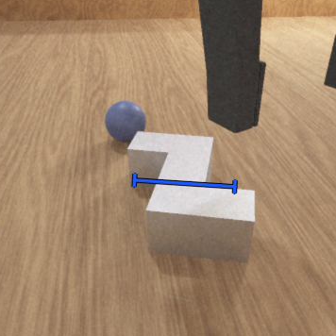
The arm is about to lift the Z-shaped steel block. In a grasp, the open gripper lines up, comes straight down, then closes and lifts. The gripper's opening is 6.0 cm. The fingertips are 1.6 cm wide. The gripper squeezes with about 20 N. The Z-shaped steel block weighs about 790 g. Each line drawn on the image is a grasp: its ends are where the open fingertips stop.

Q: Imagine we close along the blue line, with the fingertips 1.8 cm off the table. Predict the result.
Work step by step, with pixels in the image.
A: Open fingertips: (134, 180) and (234, 186)
Way in: clear.
The fingers overlap it by 1.0 cm from their tips.
Width at the pads: 2.6 cm
Once gripped, the pads press on it head-on.
Weight: about 790 g
Center of mass: (184, 187), 0.2 cm horizontally from the middle of where it's gripped
The pads can hold that.
Answer: It's held firmly, and lifts cleanly.
